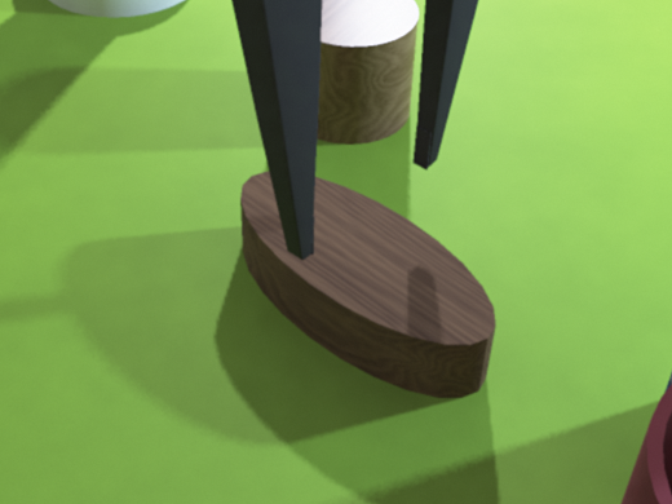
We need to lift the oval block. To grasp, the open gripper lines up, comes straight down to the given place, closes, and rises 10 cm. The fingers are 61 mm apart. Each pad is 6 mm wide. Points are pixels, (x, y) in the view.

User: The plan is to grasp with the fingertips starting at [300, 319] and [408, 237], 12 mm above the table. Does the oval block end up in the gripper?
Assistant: Yes.
